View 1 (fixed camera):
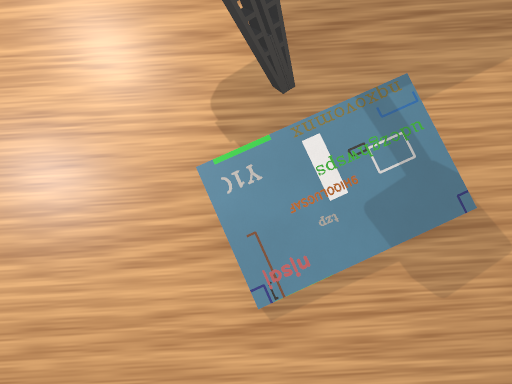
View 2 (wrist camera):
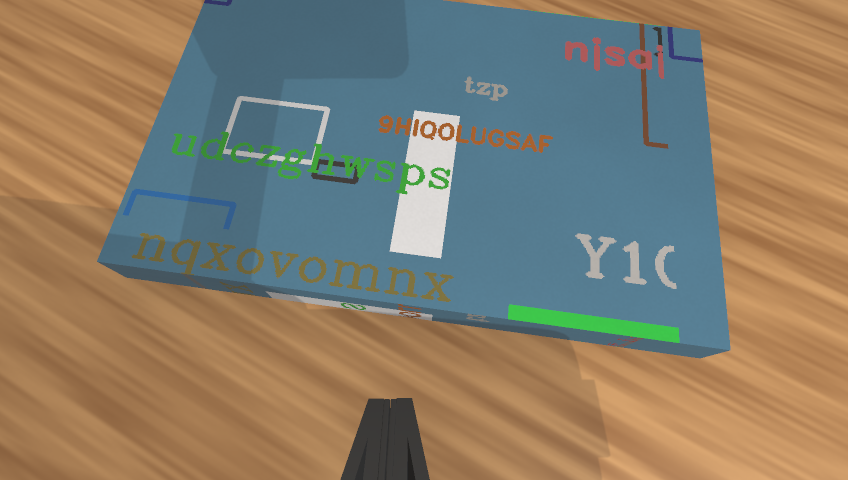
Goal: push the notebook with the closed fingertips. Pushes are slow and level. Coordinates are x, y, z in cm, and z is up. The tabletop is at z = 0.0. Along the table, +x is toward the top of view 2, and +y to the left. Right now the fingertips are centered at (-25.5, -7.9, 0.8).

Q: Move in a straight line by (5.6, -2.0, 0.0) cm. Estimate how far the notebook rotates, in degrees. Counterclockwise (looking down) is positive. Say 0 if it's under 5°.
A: 13
